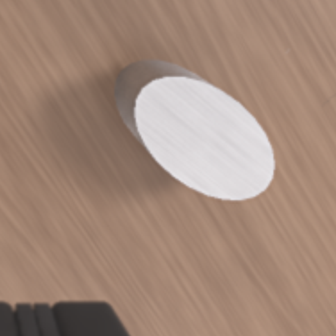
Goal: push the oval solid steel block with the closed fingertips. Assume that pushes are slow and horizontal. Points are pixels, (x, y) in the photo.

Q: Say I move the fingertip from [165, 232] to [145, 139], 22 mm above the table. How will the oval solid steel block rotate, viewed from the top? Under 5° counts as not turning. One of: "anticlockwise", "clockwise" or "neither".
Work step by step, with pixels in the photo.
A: In the photo, it goes mostly up.
The center of mass is at [191, 127]. Projected to the push's height, it's at [196, 132].
The push's line passes left of the center of mass.
Pushing up, left of the center of mass, turns it clockwise.
Answer: clockwise
